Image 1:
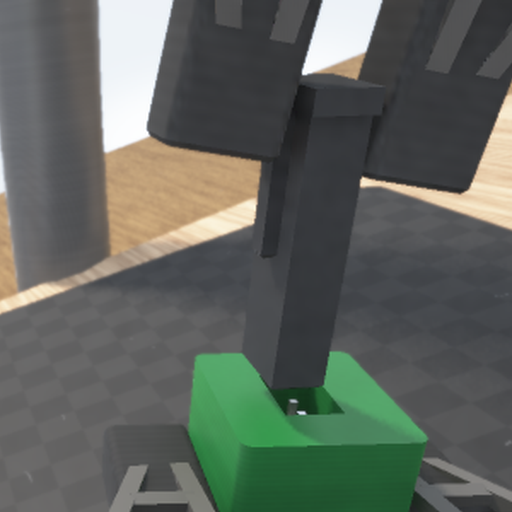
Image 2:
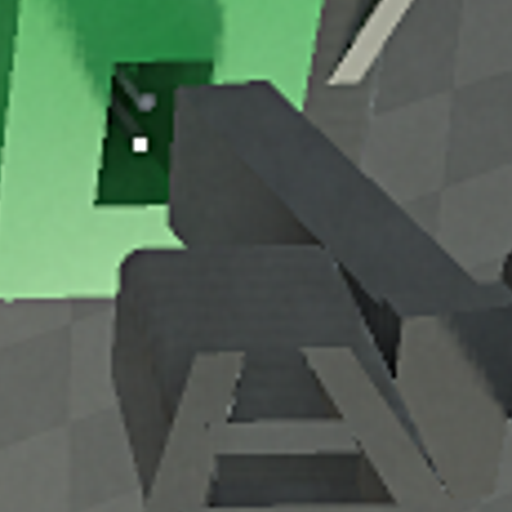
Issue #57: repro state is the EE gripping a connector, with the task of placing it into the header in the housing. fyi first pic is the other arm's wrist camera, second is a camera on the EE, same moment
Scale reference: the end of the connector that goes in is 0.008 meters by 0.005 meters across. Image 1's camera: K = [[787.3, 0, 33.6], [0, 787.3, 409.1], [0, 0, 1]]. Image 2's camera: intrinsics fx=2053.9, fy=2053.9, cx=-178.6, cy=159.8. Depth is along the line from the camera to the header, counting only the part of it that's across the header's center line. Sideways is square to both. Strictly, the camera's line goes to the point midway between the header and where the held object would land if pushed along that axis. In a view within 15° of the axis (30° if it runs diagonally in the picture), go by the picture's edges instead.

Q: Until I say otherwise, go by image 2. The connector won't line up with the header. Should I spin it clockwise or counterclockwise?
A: Spin it 4° clockwise.
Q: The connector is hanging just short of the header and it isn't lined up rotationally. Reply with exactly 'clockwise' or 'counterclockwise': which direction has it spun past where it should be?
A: counterclockwise
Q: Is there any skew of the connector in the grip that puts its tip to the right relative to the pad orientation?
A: No
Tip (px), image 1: (280, 371)
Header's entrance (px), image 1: (299, 393)
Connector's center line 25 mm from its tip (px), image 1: (322, 94)
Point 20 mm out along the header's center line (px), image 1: (334, 187)
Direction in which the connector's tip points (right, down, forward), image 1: [0.02, 0.87, 0.49]
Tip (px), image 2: (213, 150)
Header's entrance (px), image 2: (153, 134)
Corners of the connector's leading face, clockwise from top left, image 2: (174, 85), (264, 77), (251, 212), (164, 221)
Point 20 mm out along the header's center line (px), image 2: (304, 322)
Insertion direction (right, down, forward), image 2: [-0.20, -0.44, 0.88]
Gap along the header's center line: 2.6 mm
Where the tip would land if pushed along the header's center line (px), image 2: (195, 129)
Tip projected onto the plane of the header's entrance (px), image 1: (276, 395)
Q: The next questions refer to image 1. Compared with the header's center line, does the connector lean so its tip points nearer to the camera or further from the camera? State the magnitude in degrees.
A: Further, 1°
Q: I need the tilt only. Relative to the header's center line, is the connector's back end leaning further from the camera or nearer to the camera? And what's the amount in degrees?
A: Nearer, 1°
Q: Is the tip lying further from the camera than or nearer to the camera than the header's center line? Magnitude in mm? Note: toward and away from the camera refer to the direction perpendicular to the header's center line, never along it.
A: Nearer, 1.1 mm
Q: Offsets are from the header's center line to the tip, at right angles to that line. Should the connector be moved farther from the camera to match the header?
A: Yes
